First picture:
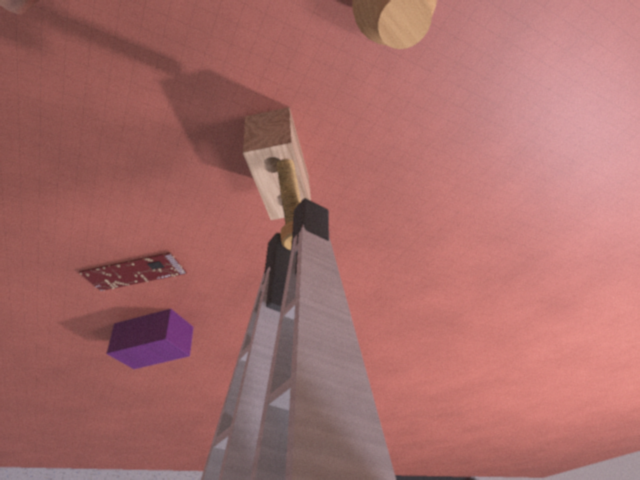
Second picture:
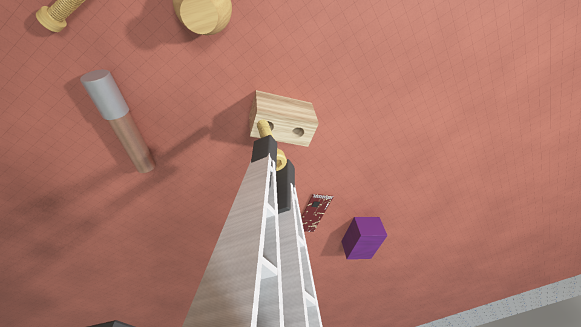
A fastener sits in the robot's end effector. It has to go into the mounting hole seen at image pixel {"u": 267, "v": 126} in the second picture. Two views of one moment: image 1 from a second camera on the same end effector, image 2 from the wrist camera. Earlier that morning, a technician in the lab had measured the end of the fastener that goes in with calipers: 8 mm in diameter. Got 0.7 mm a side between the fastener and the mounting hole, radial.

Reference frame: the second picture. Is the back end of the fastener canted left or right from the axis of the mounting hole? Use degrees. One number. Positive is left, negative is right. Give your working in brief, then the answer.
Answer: Tip at (262, 124)
10 mm back along its center line: (265, 132)
If it were straight, that would be at (263, 133)
The difference has a component of 2.2 px right
At about 1.56 px/mm, that's 2.2 / 1.56 = 1.4 mm
Its back end leans asin(1.4 / 10) = 8° that way, so its tip points left
Answer: -8
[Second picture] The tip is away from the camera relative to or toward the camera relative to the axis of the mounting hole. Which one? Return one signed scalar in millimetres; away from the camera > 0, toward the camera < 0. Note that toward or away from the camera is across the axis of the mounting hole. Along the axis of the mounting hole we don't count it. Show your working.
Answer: The second picture: tip at (262, 124), mounting hole at (267, 126)
The first picture: tip at (285, 164), mounting hole at (273, 165)
Let g be the gap along the axis, d the offset away from the second picture's camera, and s the offset to the right in the second picture
s ≈ -3.1 mm
In the second picture it looks -2.0 mm out along the axis: 0.58 g + 0.81 d + 0.01 s = -2.0
In the first picture it looks 5.2 mm across the axis (right is positive): -0.83 d + 0.56 s = 5.2
Solving: g = 8.3 mm, d = -8.4 mm
Answer: -8.4
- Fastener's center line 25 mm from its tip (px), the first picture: (292, 209)
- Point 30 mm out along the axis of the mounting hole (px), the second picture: (270, 154)
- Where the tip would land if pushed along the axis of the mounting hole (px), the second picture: (261, 117)
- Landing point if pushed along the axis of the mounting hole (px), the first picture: (284, 152)
